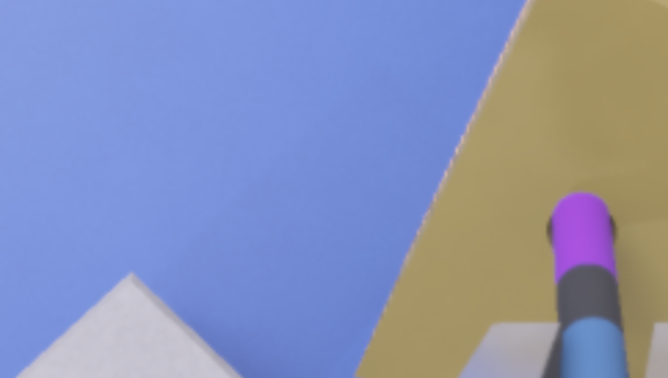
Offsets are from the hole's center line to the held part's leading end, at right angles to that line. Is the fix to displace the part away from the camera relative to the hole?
Yes
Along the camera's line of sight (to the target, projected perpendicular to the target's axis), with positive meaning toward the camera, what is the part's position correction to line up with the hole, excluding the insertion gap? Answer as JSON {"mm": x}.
{"mm": -3.0}
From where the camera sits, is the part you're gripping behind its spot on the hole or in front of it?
In front
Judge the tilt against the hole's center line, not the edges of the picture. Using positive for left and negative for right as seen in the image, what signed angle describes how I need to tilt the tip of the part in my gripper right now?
-8°
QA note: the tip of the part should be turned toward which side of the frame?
Right
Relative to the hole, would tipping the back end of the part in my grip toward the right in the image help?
No
